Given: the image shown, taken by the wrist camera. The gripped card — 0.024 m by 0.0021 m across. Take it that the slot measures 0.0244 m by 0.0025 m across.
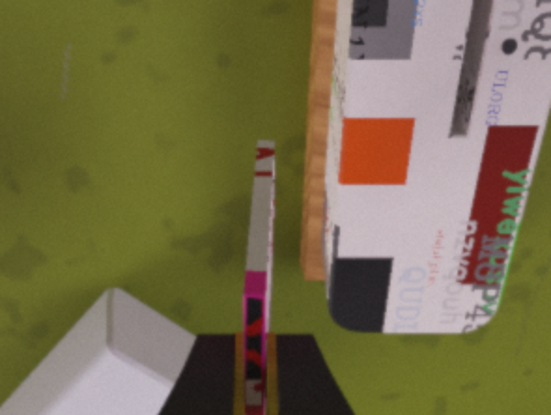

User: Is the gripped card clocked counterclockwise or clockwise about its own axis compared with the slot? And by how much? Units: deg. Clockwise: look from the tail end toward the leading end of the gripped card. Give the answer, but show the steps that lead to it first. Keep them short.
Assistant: Across its leading end, its midline runs from x=257, y=226 to x=272, y=226
Matched to the slot, that would run from x=257, y=226 to x=272, y=226
So it's rolled about 0°
=> 0 degrees
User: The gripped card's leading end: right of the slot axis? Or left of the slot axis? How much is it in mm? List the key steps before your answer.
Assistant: Leading end at x=265, y=226, slot at x=475, y=45
Gap along the axis ≈ 14.4 mm
Pushed straight in, it lands at x=263, y=173
Its miss has a component of 234.0 px left
Scale that way ≈ 7.52 px/mm
Offset = 234.0 / 7.52 = 31.1 mm
=> 31.1 mm left
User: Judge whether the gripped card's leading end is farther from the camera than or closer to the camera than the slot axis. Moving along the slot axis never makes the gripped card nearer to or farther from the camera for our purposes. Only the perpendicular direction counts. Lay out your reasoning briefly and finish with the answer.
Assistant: Leading end at x=265, y=226, slot at x=475, y=45
Gap along the axis ≈ 14.4 mm
Pushed straight in, it lands at x=263, y=173
Its miss has a component of 61.7 px farther from the camera
Scale that way ≈ 7.01 px/mm
Offset = 61.7 / 7.01 = 8.8 mm
=> farther
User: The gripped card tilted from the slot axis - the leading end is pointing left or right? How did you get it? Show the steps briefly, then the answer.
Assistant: Leading end at x=265, y=226
30 mm back along its center line: x=254, y=377
If it were straight, that would be at x=268, y=376
The difference has a component of 13.7 px left
At about 9.23 px/mm, that's 13.7 / 9.23 = 1.5 mm
Its tail end leans asin(1.5 / 30) = 3° that way, so its leading end points right
=> right
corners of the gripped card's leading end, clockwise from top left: x=257, y=139, x=275, y=140, x=271, y=301, x=256, y=300
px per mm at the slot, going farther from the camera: 7.7
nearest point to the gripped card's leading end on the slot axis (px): x=498, y=92
